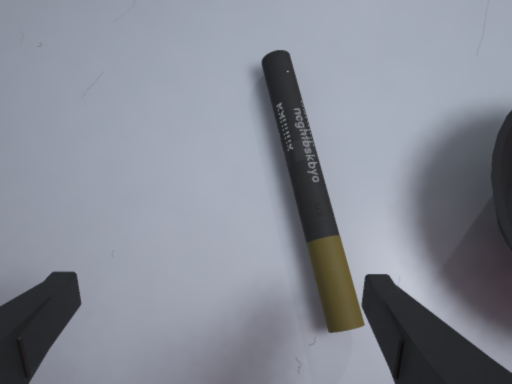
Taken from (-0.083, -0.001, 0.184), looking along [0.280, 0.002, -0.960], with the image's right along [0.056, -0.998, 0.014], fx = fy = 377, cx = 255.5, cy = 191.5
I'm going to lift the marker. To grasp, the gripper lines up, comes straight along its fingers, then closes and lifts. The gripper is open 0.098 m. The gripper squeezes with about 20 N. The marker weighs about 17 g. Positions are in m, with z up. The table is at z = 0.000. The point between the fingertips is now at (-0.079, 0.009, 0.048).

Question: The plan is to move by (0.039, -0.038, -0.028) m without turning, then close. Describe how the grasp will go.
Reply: The fingers miss it, and close on air.

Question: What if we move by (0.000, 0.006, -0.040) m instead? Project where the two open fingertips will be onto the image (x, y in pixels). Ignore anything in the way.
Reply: (104, 290) and (323, 292)

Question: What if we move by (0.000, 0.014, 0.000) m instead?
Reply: (38, 286) and (321, 288)
